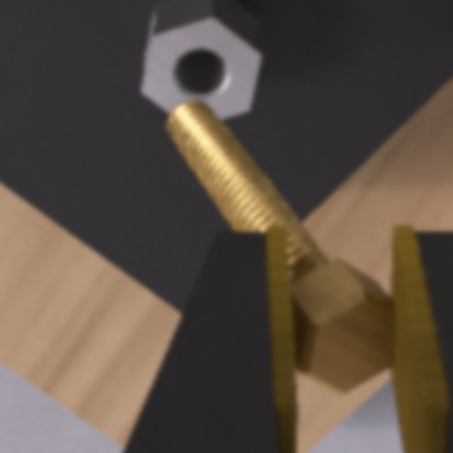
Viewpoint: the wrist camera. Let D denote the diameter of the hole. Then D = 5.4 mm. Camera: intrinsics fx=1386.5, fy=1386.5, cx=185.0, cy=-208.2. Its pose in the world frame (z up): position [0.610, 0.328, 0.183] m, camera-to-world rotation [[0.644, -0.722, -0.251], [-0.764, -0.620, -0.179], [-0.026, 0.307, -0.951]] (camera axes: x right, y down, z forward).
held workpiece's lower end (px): (190, 121)
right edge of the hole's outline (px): (227, 74)
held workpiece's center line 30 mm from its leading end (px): (316, 293)
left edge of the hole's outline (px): (175, 72)
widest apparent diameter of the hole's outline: 52 px
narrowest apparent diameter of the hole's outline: 46 px
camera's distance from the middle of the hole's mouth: 14.9 cm
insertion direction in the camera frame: [0.03, -0.31, 0.95]
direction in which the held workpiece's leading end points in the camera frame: [-0.32, -0.23, 0.92]
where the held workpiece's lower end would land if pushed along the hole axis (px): (192, 72)
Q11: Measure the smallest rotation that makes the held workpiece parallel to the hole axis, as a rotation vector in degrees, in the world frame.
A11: [-13, -16, 0]
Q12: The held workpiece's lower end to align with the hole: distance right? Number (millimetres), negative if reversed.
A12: 1
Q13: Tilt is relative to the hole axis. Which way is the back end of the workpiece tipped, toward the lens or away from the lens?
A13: Toward the lens
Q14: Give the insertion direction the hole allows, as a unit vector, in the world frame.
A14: [0.00, 0.00, -1.00]
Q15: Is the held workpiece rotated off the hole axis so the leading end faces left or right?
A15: left
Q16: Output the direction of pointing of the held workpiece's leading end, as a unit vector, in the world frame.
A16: [-0.27, 0.23, -0.94]
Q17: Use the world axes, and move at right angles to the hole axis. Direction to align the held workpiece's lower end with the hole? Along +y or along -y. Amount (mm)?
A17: -y, 1 mm
